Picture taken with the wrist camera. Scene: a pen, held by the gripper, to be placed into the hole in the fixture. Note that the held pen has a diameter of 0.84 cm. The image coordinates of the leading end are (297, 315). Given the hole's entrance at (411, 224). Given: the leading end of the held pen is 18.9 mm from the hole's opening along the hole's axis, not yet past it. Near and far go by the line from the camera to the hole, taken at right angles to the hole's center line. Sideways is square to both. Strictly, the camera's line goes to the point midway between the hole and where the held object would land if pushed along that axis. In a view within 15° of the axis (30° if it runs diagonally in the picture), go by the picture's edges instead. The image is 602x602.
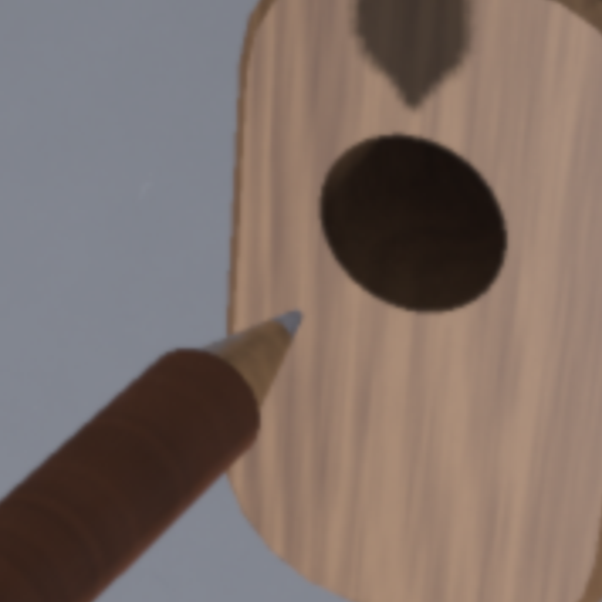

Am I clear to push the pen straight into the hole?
Yes. It's lined up and straight, so push it straight in.
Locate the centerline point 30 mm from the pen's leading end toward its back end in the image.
(75, 524)
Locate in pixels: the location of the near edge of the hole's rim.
(473, 166)
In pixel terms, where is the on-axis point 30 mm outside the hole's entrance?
(217, 409)
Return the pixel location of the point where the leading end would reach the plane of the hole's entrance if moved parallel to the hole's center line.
(415, 204)
